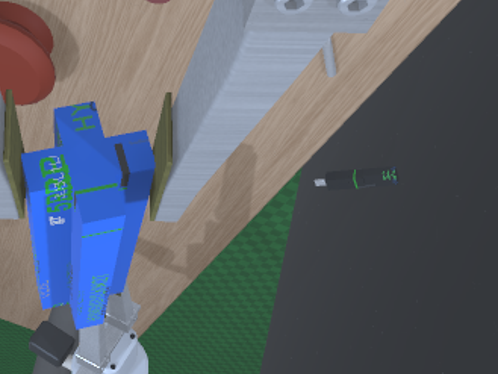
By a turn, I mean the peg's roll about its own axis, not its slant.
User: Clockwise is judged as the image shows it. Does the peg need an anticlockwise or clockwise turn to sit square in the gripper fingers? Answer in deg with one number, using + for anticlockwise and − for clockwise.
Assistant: -14
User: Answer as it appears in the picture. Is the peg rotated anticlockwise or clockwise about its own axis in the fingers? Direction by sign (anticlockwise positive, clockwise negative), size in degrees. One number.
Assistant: 14
